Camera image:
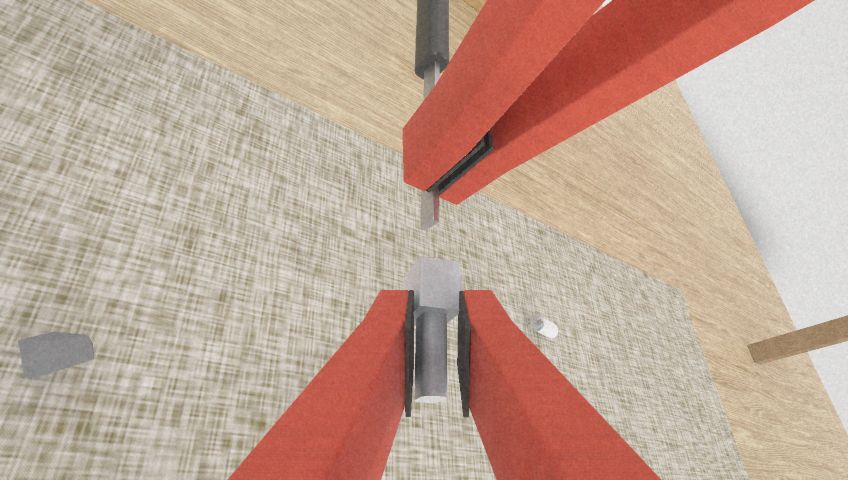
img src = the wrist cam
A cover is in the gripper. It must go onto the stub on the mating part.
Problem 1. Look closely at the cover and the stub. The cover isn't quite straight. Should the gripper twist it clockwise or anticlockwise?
clockwise
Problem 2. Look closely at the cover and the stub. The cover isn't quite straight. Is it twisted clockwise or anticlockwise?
anticlockwise
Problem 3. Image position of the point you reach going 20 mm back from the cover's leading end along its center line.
(430, 337)
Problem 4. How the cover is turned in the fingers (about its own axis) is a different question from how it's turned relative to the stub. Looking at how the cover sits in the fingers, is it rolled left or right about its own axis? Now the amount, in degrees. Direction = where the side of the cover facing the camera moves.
19.0° right
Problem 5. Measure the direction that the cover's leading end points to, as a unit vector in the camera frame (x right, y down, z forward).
[0.01, -0.89, 0.46]
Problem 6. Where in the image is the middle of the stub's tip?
(429, 225)
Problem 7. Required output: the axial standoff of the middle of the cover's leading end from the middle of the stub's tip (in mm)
13.3
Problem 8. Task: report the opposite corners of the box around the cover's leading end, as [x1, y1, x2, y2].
[403, 255, 461, 282]
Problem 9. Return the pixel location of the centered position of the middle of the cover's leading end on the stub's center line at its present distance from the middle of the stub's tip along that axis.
(428, 265)
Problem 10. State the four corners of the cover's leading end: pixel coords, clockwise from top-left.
(420, 255), (461, 261), (440, 282), (403, 277)
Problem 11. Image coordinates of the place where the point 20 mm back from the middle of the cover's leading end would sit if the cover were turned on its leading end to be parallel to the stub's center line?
(430, 337)
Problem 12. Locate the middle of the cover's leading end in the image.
(431, 269)
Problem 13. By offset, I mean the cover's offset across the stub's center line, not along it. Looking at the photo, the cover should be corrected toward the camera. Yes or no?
Yes
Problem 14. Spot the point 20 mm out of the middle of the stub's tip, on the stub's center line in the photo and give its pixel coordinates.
(428, 287)
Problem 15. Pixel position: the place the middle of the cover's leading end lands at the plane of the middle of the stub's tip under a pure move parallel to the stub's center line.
(431, 229)
